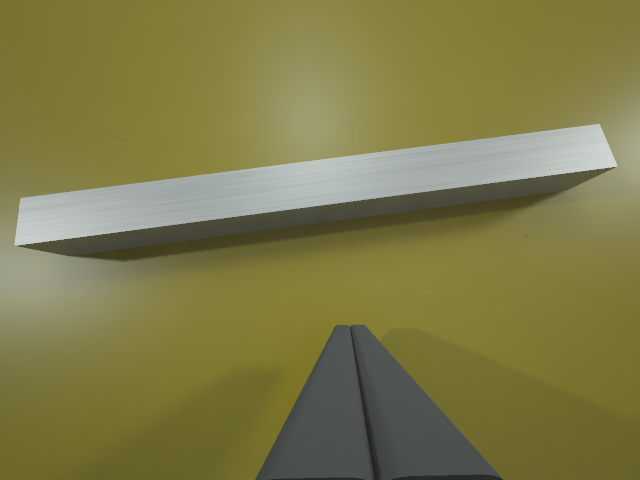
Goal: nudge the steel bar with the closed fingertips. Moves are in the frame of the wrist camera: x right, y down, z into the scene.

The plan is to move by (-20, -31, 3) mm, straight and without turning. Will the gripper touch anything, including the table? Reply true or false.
false

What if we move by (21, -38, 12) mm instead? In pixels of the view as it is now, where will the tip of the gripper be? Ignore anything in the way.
(395, 233)

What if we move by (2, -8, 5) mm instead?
(353, 307)
